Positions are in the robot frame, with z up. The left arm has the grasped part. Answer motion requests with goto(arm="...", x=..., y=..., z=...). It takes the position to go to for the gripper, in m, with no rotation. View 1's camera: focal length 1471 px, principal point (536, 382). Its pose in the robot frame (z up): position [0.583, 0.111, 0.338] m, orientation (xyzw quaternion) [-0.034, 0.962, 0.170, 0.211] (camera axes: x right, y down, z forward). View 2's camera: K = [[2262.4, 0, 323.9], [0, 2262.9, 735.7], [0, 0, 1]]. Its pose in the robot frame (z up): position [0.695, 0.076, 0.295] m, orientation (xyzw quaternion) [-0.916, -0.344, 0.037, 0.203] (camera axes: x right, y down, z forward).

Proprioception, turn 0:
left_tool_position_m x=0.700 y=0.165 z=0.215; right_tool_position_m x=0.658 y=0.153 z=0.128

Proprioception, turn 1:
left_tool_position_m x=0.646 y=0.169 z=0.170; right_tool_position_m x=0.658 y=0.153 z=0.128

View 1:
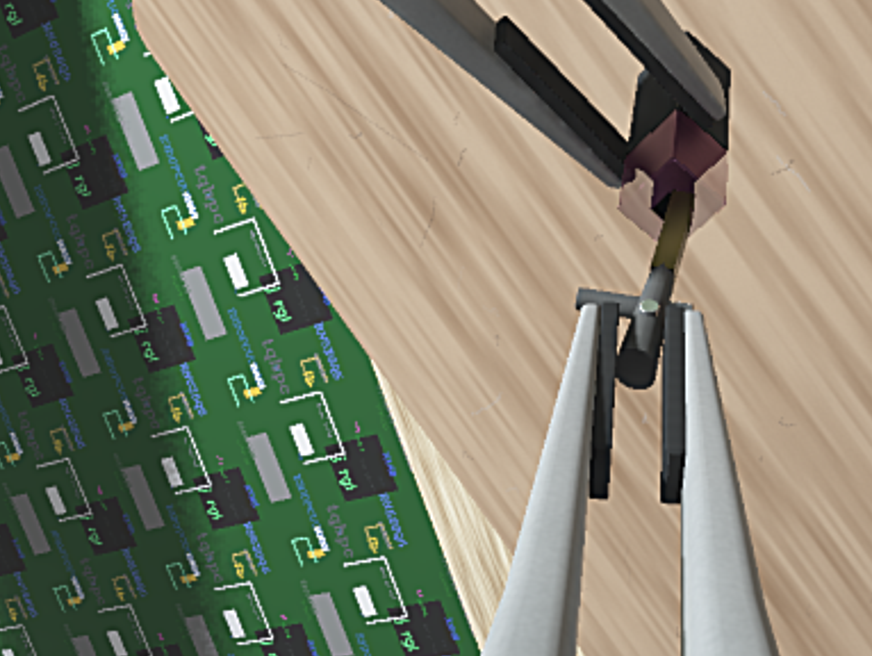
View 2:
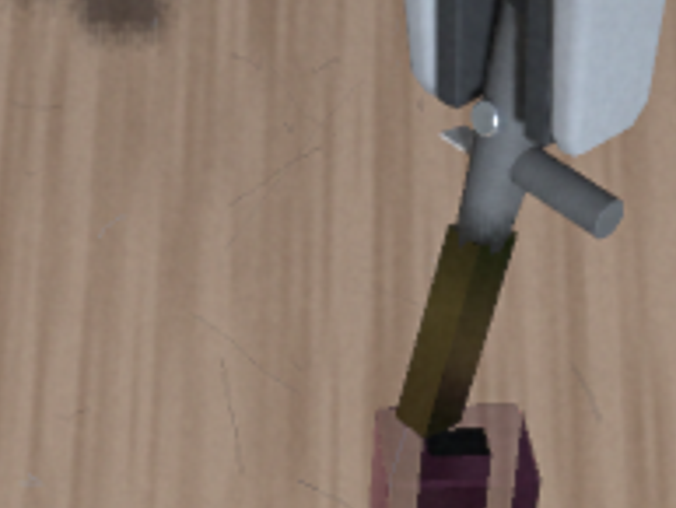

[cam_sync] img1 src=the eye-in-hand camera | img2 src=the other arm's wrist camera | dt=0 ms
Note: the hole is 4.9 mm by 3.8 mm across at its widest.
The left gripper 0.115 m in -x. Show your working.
Now at x=0.646 y=0.169 z=0.170
Move by x=-0.115 y=0.000 z=0.000
x: 0.646 - 0.115 = 0.531
y: 0.169 + 0.000 = 0.169
z: 0.170 + 0.000 = 0.170
Answer: goto(arm="left", x=0.531, y=0.169, z=0.170)
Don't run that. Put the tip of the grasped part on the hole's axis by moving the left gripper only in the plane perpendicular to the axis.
goto(arm="left", x=0.648, y=0.171, z=0.170)
